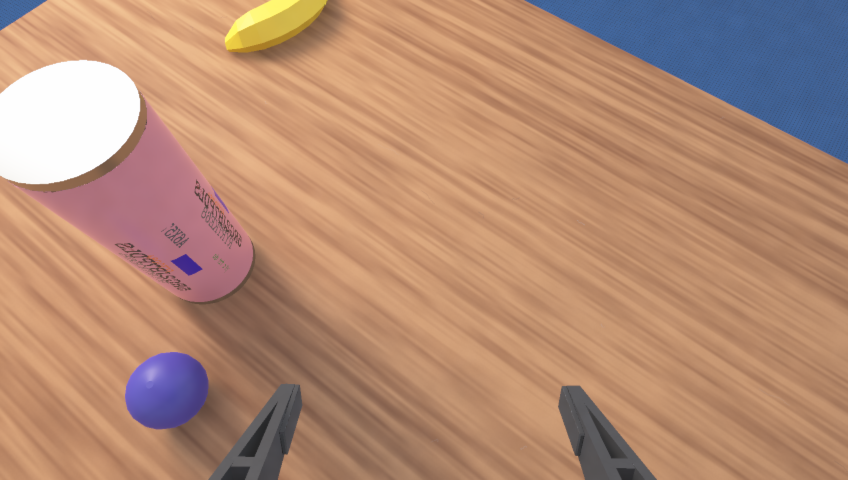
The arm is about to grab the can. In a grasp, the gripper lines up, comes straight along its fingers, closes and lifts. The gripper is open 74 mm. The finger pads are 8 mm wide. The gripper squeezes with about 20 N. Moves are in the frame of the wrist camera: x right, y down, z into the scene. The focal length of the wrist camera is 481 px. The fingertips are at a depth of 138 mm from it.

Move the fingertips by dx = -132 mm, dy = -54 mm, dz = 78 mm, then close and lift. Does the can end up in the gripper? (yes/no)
yes
